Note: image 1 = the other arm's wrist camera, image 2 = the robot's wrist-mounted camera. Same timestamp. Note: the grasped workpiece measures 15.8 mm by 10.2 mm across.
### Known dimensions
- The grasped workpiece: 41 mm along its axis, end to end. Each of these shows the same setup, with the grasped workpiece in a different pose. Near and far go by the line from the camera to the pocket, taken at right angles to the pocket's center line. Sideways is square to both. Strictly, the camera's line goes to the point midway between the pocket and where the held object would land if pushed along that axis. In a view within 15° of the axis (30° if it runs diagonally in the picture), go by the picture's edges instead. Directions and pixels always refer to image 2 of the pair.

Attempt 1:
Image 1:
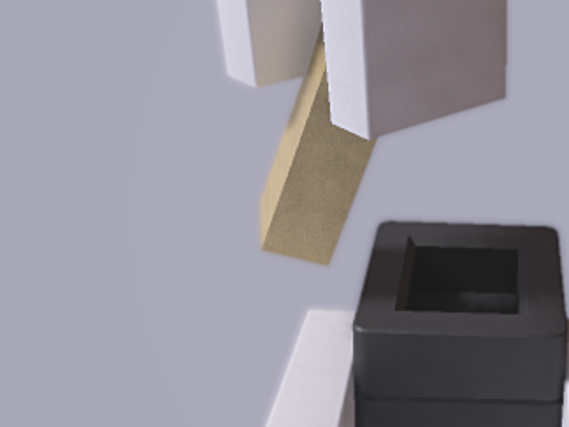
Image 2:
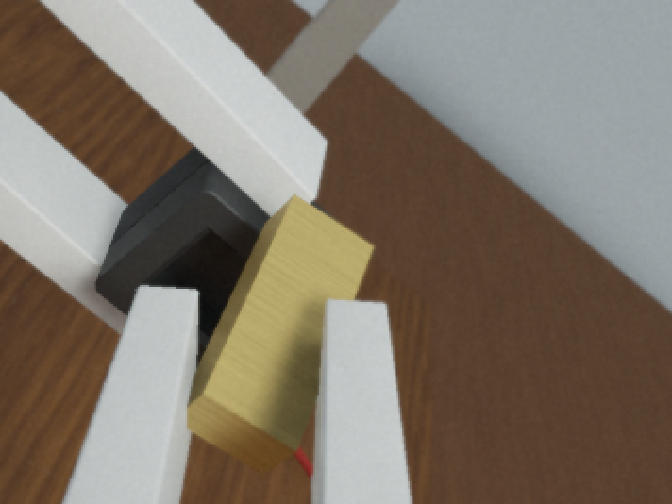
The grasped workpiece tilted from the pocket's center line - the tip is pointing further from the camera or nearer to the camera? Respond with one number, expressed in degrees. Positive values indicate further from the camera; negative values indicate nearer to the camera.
-16
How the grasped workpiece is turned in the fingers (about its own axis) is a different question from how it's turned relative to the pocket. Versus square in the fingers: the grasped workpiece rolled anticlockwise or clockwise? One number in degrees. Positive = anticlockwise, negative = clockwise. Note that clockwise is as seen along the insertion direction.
-27
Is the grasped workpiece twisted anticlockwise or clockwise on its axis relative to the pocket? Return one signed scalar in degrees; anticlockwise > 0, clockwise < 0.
+12
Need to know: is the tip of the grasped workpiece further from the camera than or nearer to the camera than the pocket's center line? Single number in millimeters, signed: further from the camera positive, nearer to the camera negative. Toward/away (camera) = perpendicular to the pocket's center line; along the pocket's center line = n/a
-21.6
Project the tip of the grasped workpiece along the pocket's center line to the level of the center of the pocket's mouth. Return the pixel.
(321, 214)
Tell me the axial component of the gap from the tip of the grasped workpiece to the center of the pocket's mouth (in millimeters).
6.6

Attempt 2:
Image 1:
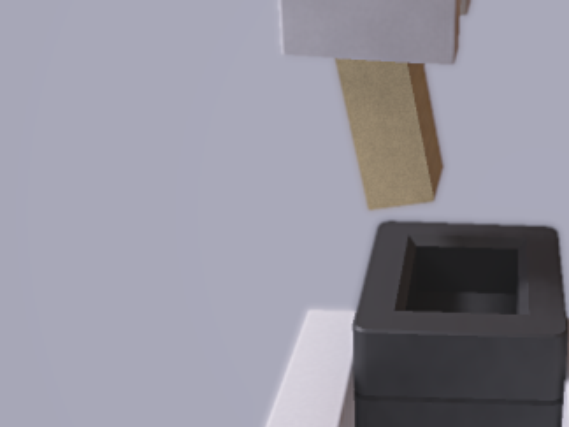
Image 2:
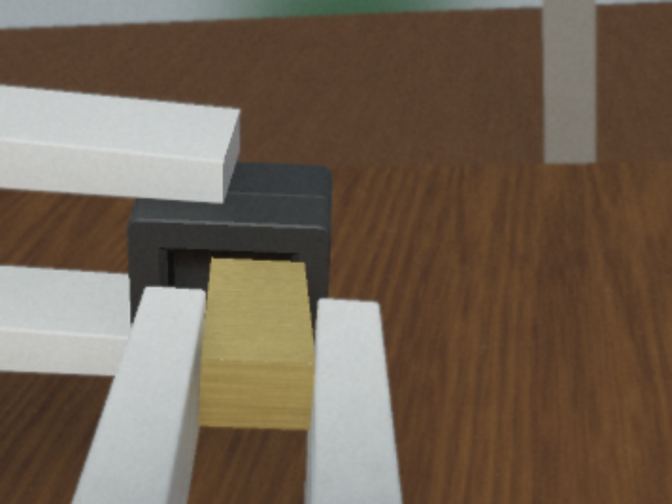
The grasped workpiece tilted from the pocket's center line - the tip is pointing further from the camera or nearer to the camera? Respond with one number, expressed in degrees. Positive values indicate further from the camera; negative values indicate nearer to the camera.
+11
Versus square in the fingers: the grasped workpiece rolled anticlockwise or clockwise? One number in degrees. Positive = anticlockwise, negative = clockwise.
0
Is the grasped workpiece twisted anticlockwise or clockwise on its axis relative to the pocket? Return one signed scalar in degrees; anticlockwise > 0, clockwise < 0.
-2
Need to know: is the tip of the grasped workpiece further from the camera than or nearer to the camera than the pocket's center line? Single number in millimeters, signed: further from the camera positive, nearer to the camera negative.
-9.9
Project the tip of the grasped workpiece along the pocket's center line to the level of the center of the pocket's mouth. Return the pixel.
(260, 253)
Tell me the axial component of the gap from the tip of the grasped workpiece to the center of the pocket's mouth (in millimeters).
11.4

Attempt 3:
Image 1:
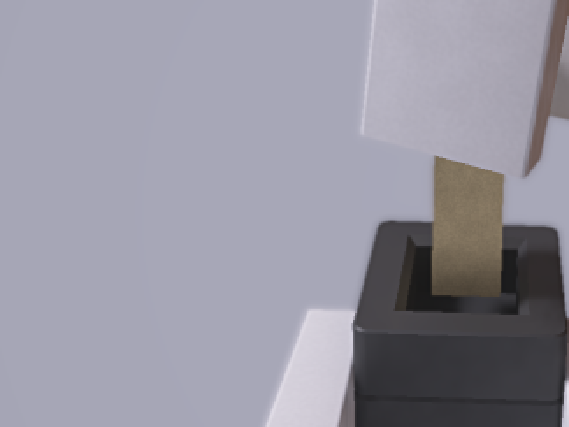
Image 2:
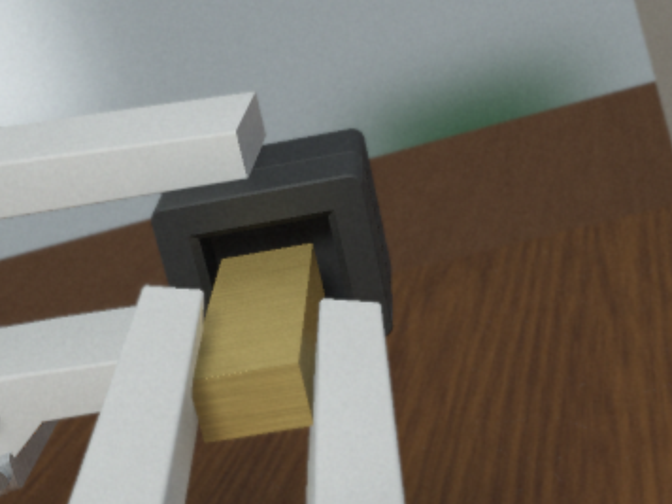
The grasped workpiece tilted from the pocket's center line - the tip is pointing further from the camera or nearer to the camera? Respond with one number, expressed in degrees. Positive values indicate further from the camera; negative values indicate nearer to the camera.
0
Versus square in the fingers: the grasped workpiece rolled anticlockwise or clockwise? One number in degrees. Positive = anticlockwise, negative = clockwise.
+16
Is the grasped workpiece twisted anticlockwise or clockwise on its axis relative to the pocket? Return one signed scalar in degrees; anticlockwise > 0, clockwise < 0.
0
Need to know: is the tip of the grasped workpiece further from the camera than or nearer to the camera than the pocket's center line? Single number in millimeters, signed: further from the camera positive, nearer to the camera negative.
+0.4
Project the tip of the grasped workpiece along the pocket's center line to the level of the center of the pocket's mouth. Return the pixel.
(273, 277)
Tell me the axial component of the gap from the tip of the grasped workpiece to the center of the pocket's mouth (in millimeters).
0.2

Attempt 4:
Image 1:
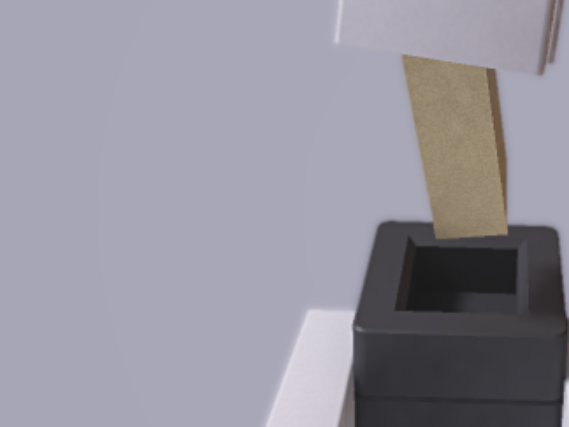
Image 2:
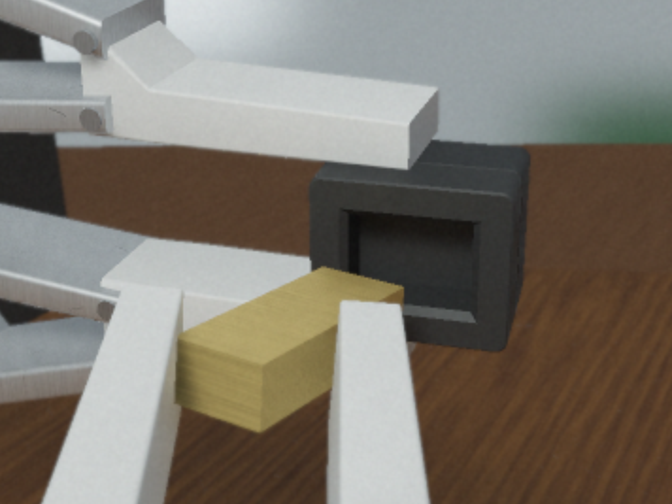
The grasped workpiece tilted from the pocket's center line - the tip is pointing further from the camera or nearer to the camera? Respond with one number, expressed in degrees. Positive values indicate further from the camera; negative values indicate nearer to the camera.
0
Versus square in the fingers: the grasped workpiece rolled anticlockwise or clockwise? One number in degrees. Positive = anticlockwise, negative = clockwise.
+2
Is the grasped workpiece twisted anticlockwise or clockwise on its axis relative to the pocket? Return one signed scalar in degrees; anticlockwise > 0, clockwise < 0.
-1
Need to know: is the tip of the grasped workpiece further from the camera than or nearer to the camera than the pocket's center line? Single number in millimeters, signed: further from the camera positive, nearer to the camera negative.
+3.0
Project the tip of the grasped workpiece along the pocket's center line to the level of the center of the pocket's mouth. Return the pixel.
(380, 268)
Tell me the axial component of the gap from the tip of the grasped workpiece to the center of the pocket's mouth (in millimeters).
14.7

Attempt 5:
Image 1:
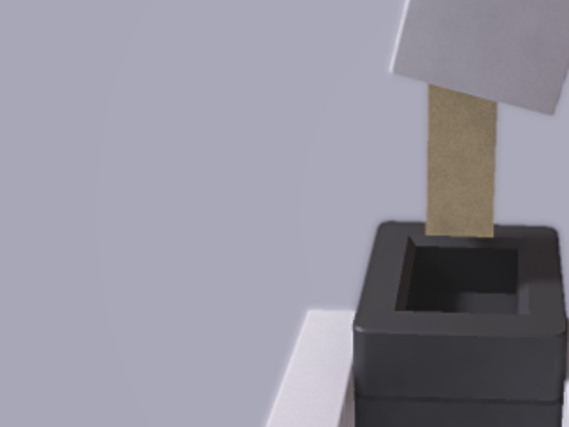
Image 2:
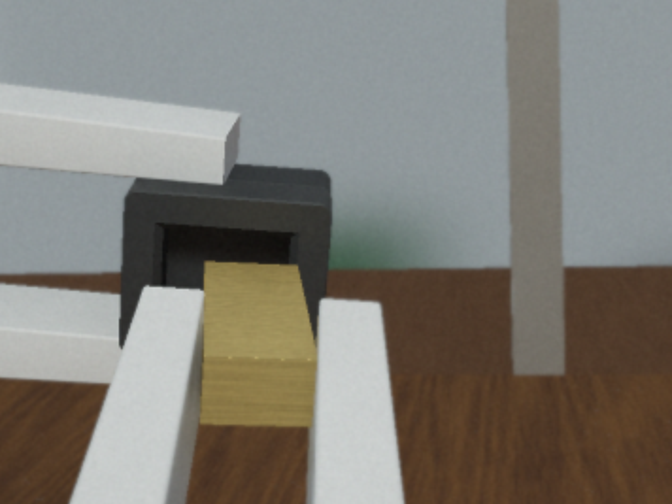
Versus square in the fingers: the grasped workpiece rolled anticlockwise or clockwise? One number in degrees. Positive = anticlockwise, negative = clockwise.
0
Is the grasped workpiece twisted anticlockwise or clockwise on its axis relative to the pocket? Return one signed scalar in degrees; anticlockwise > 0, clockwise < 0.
0
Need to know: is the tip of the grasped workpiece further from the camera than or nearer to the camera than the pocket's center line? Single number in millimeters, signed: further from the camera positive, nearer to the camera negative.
-1.5
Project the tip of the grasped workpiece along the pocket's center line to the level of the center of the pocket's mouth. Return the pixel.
(251, 278)
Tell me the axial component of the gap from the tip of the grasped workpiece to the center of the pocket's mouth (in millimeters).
7.0
